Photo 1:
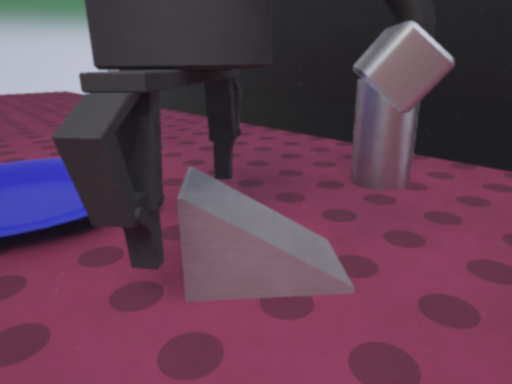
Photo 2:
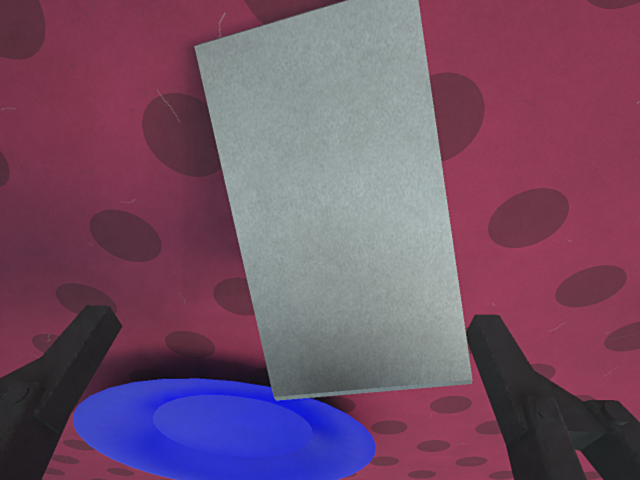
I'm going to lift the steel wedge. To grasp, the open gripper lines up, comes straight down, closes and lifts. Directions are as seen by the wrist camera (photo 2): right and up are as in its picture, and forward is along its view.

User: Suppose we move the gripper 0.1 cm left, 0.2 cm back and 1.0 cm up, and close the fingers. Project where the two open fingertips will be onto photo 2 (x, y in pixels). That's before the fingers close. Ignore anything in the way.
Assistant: (108, 284) and (468, 292)

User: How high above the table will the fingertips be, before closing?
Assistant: 2.0 cm

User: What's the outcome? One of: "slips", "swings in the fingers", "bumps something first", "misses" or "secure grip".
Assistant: secure grip

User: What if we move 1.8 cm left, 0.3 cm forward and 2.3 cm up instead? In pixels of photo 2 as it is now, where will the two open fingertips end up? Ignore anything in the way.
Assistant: (65, 241) and (407, 247)

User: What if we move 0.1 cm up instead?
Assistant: (116, 312) and (469, 320)
